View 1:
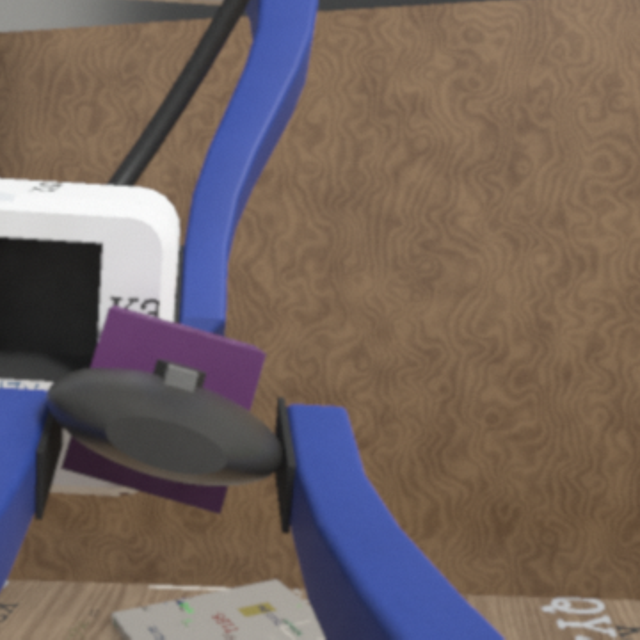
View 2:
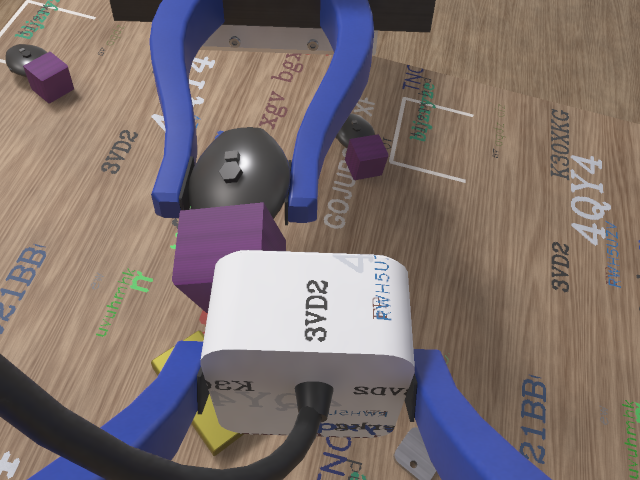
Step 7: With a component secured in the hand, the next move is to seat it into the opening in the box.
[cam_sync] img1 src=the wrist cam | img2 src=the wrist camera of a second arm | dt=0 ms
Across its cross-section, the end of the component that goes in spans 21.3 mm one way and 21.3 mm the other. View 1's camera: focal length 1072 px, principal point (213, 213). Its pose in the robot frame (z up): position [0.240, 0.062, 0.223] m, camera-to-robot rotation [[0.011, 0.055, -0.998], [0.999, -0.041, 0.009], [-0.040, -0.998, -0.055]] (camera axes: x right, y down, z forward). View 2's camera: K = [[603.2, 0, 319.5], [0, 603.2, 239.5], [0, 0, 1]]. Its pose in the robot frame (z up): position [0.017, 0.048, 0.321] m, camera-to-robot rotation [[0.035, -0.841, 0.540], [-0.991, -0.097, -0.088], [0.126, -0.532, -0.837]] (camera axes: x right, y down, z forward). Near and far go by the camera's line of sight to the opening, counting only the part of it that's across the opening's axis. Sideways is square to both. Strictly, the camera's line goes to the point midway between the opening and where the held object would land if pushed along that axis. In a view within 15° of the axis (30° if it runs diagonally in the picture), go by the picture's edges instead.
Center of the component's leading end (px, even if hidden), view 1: (163, 394)
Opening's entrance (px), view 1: (26, 309)
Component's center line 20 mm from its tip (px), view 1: (164, 411)
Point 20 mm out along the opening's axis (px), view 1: (2, 342)
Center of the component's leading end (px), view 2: (230, 297)
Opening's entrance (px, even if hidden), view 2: (317, 290)
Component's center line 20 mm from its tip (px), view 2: (235, 224)
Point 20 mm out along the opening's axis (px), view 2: (319, 221)
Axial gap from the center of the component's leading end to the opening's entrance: 0.38 cm
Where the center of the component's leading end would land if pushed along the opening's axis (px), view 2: (228, 310)
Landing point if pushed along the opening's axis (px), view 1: (164, 387)
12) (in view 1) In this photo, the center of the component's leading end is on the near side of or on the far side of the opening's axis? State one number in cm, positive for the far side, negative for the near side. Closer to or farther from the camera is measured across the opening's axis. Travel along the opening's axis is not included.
+0.38
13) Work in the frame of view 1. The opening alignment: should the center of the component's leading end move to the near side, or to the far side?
Near side
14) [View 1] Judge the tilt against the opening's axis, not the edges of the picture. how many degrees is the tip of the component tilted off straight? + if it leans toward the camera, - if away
-11°
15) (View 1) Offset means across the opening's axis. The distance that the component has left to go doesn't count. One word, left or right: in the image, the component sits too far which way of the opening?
right
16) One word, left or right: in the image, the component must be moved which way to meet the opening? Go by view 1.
left
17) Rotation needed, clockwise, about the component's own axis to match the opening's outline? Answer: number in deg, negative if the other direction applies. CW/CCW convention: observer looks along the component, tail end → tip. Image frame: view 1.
-13
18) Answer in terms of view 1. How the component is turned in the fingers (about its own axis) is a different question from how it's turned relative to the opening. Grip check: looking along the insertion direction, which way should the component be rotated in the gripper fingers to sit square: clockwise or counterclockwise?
Counterclockwise
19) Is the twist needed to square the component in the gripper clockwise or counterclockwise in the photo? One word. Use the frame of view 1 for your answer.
counterclockwise
